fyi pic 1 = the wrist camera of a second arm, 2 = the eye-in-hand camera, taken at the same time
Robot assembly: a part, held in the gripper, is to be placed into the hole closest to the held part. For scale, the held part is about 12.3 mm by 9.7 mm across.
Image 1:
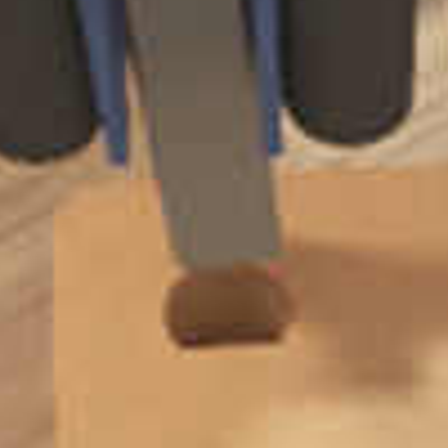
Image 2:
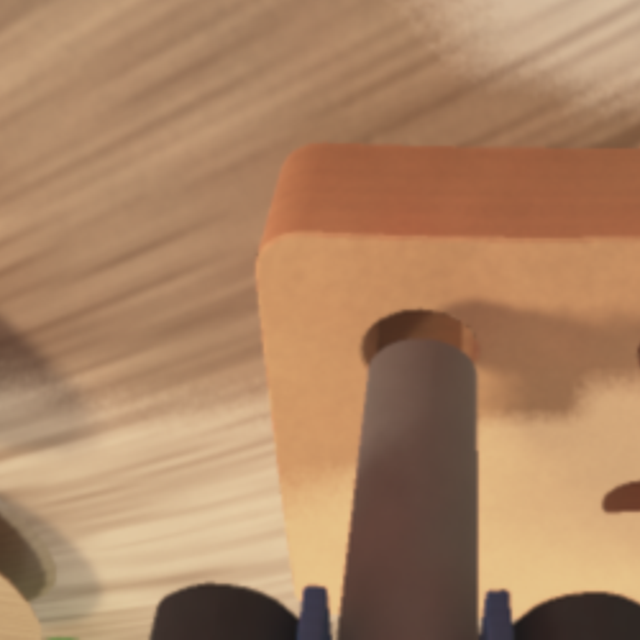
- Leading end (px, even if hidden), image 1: (225, 240)
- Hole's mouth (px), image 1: (228, 311)
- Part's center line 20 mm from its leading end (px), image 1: (208, 139)
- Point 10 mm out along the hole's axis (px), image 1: (222, 265)
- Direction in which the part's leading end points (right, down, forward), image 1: [0.01, 0.44, 0.90]
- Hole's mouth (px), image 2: (419, 352)
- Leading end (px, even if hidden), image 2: (422, 373)
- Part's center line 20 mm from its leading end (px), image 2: (415, 511)
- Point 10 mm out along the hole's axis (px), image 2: (417, 411)
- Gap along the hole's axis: 8 mm
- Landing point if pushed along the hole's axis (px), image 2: (423, 327)
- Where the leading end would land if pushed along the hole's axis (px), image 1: (230, 277)
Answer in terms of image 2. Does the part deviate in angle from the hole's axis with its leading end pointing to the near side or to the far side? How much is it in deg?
0 deg
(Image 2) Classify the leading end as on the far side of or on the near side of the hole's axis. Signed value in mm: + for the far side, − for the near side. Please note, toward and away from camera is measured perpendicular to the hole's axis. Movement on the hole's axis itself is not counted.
-4
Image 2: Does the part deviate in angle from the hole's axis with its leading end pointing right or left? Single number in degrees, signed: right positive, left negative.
1
